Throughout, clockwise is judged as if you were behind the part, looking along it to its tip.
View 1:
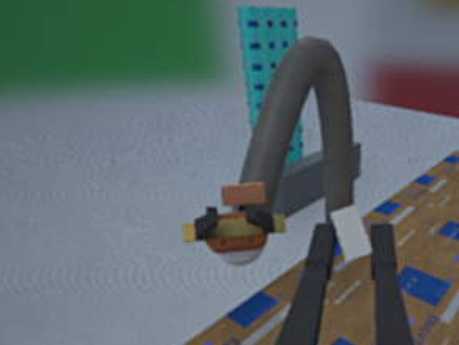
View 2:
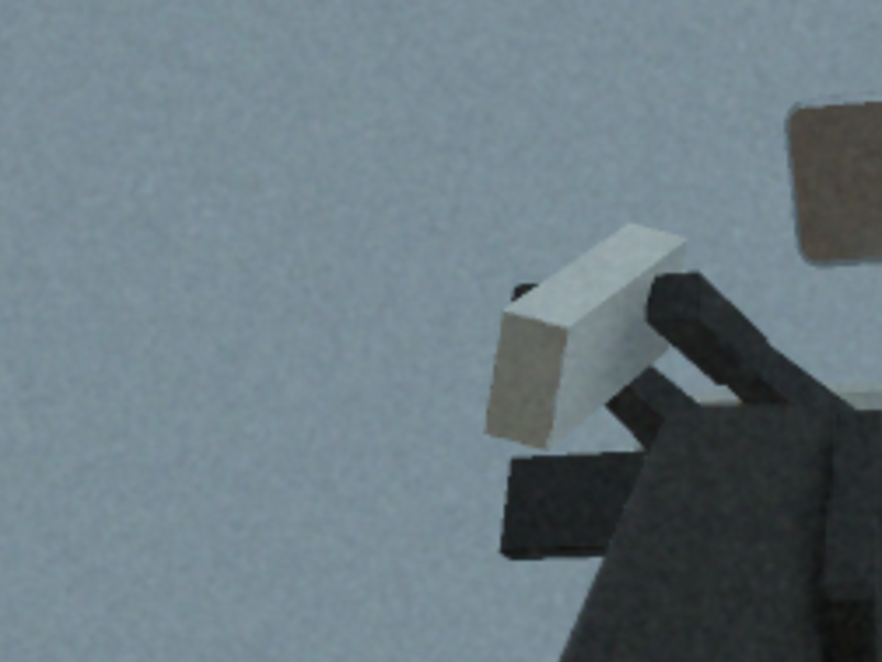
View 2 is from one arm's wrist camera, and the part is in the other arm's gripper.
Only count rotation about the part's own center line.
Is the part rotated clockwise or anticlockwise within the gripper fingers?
Anticlockwise
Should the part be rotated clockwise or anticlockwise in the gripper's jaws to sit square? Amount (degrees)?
Clockwise, 20 deg
